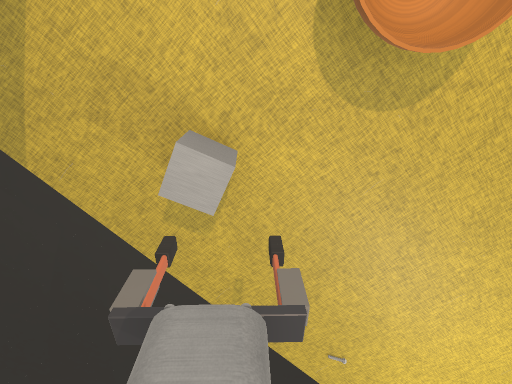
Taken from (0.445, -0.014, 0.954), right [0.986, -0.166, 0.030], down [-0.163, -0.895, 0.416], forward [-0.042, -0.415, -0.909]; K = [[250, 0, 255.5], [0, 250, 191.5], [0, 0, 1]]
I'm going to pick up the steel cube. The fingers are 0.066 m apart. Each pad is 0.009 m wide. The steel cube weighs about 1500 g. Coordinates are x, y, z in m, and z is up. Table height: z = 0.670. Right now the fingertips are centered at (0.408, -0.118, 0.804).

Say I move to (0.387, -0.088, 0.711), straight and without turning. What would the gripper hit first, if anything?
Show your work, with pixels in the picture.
Path of the gripper's tip: (223, 242) to (204, 167)
Height above the table: 0.134 m to 0.041 m
After 0.081 m, a finger hits the steel cube at (170, 172).
Answer: The steel cube
